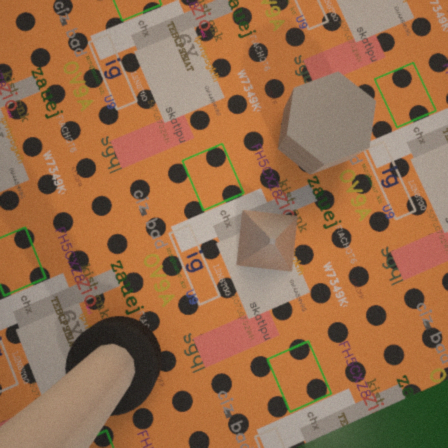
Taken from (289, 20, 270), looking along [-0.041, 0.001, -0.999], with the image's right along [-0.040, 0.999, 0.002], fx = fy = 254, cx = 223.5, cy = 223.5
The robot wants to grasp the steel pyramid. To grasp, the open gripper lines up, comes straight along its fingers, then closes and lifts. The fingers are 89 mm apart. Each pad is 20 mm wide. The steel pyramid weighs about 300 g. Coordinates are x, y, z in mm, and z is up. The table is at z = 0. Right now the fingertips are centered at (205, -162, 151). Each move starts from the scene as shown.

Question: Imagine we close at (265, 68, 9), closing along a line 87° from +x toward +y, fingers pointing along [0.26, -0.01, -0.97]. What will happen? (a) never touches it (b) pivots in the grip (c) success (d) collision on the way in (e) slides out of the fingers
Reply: e

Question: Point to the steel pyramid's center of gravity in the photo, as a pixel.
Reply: (268, 240)

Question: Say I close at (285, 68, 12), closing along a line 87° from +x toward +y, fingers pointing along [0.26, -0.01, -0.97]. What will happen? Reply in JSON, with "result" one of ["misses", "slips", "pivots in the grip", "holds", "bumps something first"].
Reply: {"result": "slips"}
